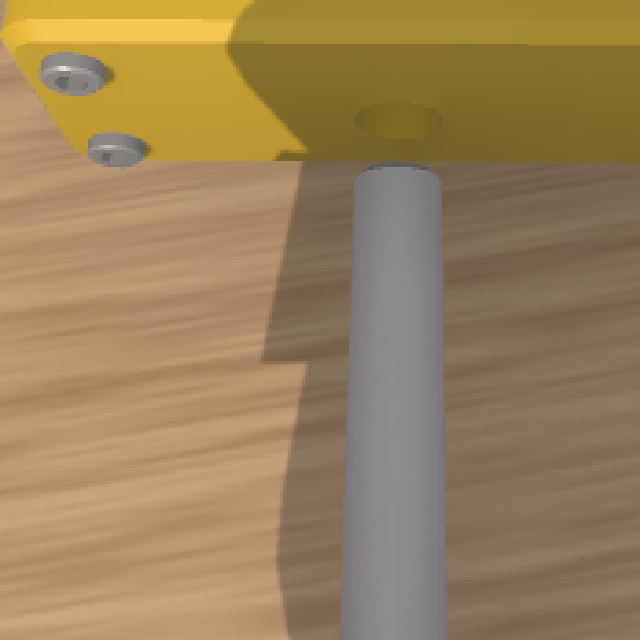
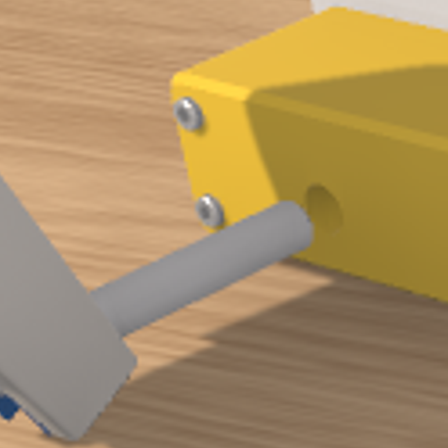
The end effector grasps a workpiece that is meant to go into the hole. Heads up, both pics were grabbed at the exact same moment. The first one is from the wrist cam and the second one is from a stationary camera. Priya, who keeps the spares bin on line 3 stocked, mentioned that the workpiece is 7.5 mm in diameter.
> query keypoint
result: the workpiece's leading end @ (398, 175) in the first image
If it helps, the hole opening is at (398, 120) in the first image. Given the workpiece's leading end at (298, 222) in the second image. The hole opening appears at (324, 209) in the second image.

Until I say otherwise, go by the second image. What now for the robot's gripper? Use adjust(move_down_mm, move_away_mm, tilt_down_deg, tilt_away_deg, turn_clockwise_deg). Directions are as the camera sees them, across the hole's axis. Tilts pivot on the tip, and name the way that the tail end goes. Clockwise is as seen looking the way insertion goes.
adjust(-0.1, -0.1, 0, 0, 0)
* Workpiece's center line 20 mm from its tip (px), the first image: (395, 419)
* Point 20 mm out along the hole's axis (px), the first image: (396, 352)
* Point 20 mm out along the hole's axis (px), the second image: (218, 260)
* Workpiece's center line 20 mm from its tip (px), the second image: (190, 274)
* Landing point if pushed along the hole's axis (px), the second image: (324, 210)
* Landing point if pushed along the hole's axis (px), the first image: (398, 121)
